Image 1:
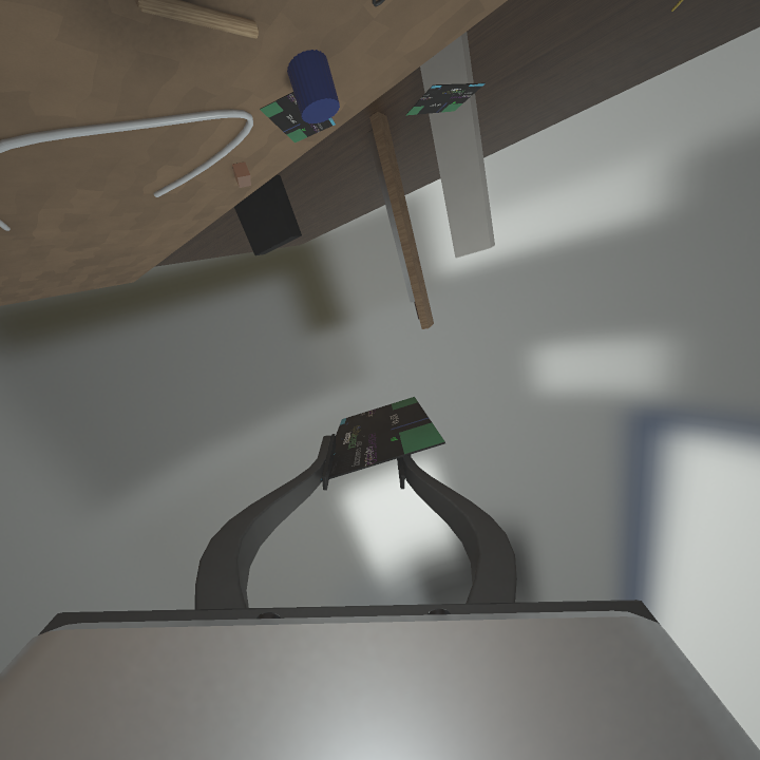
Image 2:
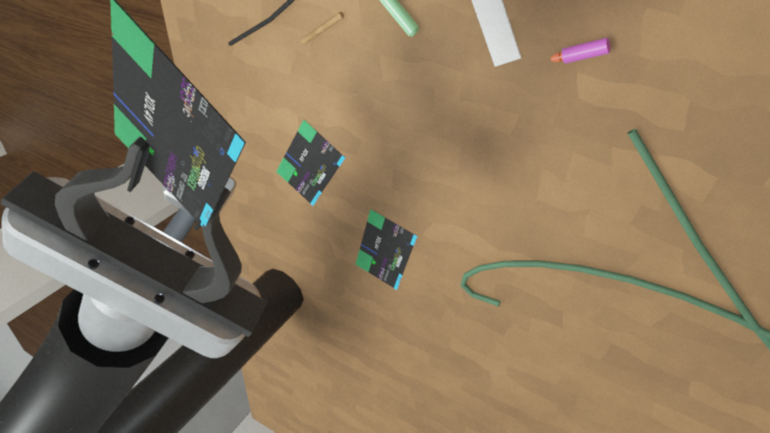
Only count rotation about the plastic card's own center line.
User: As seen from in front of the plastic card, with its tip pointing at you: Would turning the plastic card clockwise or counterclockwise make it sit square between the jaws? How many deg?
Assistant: 17 degrees counterclockwise

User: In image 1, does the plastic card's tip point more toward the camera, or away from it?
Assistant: away

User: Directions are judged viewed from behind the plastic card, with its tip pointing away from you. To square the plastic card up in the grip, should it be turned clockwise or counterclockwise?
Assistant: clockwise

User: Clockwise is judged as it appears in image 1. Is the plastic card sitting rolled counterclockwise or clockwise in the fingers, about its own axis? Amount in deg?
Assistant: 17 degrees counterclockwise
